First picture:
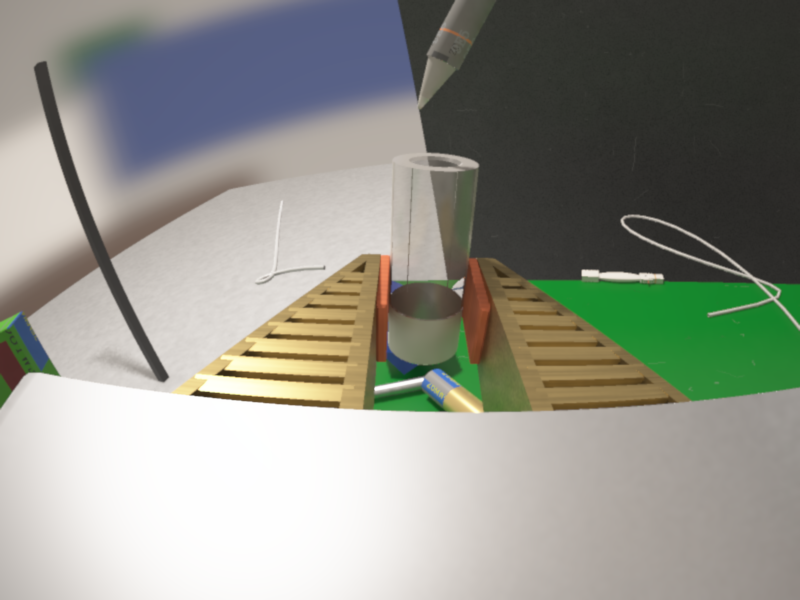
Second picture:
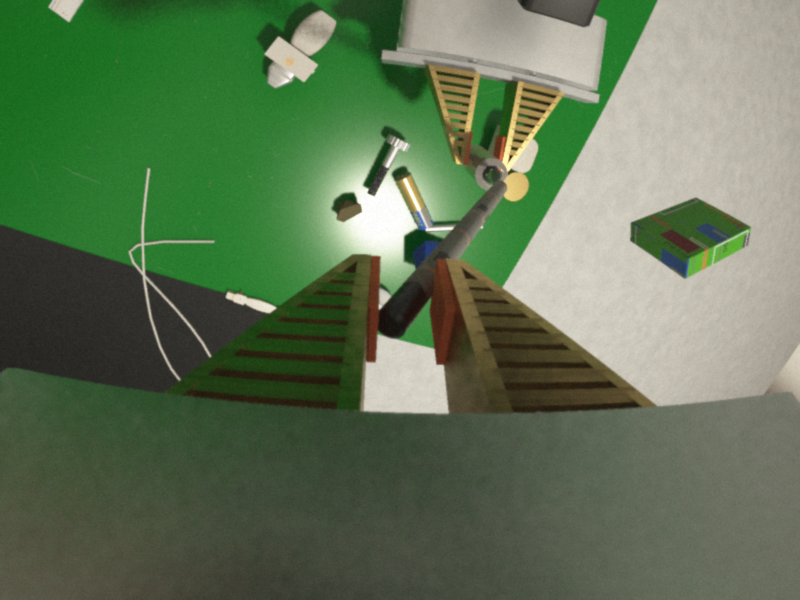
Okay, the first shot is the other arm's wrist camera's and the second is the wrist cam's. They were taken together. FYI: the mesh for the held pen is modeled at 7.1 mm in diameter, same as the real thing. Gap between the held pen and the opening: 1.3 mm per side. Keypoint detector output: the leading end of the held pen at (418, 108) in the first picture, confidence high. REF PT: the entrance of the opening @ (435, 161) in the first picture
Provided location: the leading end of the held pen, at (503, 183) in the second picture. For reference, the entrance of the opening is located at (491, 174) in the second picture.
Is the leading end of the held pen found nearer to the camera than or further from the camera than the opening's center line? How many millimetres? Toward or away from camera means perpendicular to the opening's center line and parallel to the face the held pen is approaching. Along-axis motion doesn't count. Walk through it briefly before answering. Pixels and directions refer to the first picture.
The first picture: leading end at (418, 108), opening at (435, 161)
The second picture: leading end at (503, 183), opening at (491, 174)
Let g be the gap along the axis, d the offset away from the first picture's camera, and s the offset to the right in the first picture
s ≈ -4.1 mm
In the first picture it looks 10.8 mm out along the axis: 0.98 g + 0.2 d = 10.8
In the second picture it looks -1.0 mm across the axis (down is positive): 0.87 d + 0.5 s = -1.0
Solving: g = 10.8 mm, d = 1.2 mm
=> further, 1.2 mm
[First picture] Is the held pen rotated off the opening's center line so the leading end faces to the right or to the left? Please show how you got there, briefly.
Leading end at (418, 108)
20 mm back along its center line: (462, 25)
If it were straight, that would be at (422, 14)
The difference has a component of 40.2 px to the right
At about 5.05 px/mm, that's 40.2 / 5.05 = 8.0 mm
Its tail end leans asin(8.0 / 20) = 24° that way, so its leading end points to the left
=> left
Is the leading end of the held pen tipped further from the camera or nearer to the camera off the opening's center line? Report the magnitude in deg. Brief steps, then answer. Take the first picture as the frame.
If it were straight, the held pen would be seen about 85° from end-on
It's seen about 89° from end-on
Its tail end leans 89 - 85 = 4° further from the camera, so its leading end points nearer to the camera
=> nearer, 4°
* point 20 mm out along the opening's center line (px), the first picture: (441, 66)
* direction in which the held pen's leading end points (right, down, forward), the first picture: [-0.43, 0.79, 0.43]
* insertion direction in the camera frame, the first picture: [-0.03, 0.86, 0.51]
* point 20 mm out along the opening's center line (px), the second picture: (501, 183)
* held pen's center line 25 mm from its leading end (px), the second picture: (495, 193)
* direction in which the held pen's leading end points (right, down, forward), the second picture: [0.38, -0.44, 0.82]
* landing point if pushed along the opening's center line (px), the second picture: (498, 178)
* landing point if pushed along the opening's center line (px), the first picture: (416, 159)
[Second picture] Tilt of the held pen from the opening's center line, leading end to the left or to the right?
right
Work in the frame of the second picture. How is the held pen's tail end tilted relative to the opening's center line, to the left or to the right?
left
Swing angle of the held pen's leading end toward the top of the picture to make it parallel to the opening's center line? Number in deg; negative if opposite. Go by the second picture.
1
